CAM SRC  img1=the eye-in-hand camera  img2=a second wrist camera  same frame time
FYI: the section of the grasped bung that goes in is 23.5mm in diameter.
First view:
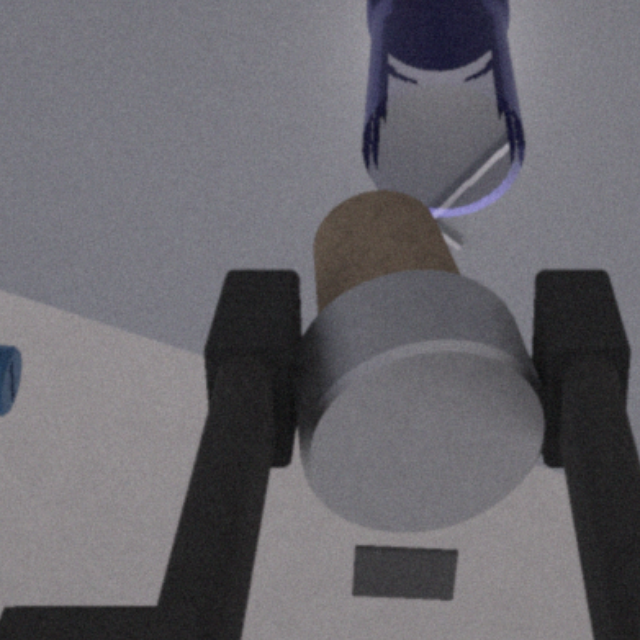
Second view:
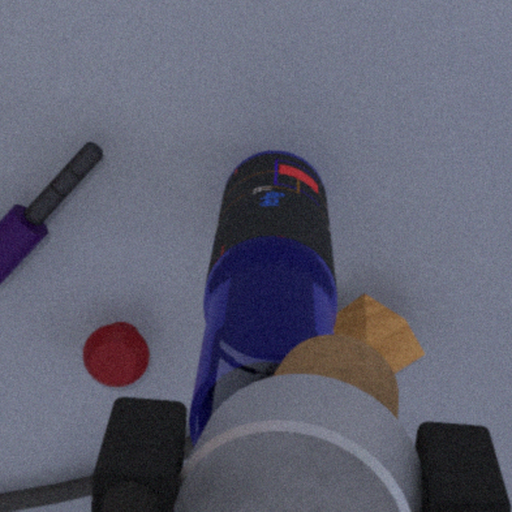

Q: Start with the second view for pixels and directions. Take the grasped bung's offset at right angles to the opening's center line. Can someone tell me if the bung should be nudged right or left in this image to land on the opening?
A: It should be nudged left.

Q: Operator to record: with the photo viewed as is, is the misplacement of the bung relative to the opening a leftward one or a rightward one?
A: Rightward

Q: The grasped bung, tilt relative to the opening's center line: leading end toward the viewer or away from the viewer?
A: Away

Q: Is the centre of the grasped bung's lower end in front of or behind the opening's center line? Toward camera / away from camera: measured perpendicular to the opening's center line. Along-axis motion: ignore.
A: In front

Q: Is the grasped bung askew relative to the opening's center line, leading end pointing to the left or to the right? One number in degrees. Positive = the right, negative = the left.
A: 10
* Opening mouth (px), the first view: [443, 148]
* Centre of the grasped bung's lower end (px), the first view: [376, 244]
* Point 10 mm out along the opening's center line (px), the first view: [444, 180]
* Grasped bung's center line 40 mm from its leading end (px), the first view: [421, 418]
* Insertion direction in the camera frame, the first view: [0.00, -0.43, 0.90]
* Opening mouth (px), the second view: [265, 423]
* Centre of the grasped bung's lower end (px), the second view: [336, 392]
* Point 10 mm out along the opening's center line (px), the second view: [264, 452]
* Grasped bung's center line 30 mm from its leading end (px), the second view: [307, 482]
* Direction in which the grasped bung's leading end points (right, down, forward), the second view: [0.17, -0.26, 0.95]
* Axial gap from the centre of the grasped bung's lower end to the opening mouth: 10.1 mm
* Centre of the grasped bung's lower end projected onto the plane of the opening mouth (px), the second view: [334, 366]
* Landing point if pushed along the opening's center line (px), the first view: [378, 209]
